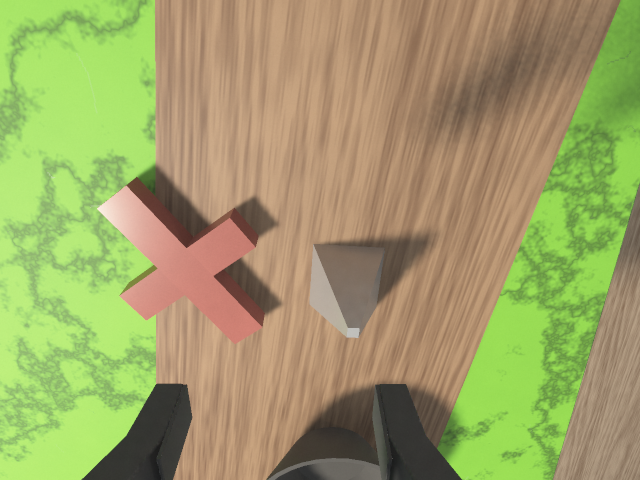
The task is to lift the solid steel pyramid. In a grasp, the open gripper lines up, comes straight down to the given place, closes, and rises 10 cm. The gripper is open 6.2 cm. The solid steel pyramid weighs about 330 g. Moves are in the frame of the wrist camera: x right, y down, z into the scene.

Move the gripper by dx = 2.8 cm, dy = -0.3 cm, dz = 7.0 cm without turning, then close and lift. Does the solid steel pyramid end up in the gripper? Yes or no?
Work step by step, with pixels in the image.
Open fingertips: [288, 341] and [412, 342]
Their height above the table: 6.4 cm
Way in: clear.
Between the pads: nothing. They close 0.8 cm short of it.
Answer: No
